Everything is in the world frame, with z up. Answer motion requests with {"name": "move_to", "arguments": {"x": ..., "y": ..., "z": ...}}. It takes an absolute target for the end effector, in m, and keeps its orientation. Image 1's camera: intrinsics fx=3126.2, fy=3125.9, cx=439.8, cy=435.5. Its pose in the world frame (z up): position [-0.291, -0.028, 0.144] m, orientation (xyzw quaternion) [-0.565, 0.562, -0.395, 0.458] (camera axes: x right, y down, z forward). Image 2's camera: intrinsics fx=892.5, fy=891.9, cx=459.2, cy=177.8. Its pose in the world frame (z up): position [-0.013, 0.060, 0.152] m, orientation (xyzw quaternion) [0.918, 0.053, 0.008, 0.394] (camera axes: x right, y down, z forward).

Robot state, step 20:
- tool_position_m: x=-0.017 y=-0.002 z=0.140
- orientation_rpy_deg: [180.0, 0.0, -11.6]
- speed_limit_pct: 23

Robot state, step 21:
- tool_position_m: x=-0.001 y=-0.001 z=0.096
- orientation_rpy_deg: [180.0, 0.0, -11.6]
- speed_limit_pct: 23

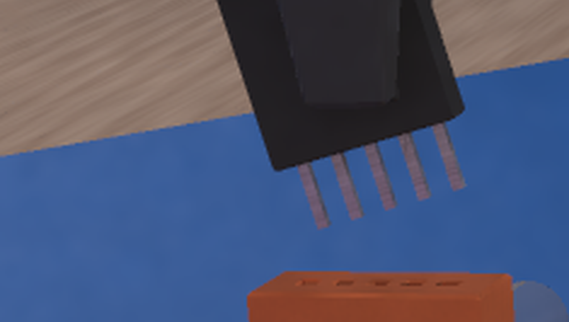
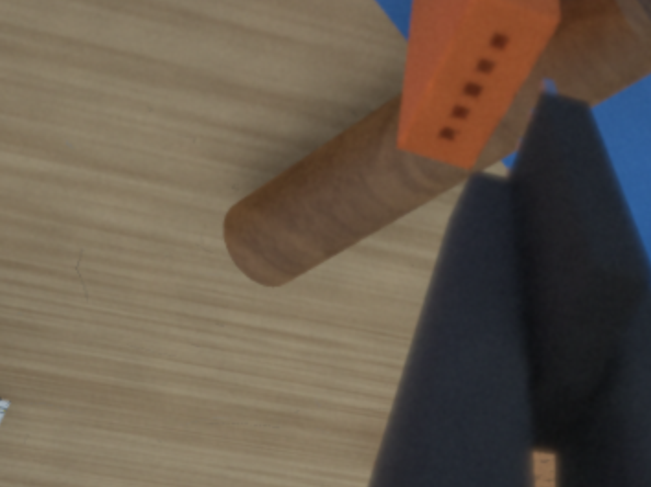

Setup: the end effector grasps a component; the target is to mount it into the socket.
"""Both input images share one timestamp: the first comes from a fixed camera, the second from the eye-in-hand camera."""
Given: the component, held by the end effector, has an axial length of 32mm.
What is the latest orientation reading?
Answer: [180.0, 0.0, -11.6]

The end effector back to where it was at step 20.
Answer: {"name": "move_to", "arguments": {"x": -0.017, "y": -0.002, "z": 0.140}}

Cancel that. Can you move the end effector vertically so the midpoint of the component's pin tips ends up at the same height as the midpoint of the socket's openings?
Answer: {"name": "move_to", "arguments": {"x": -0.001, "y": -0.001, "z": 0.090}}
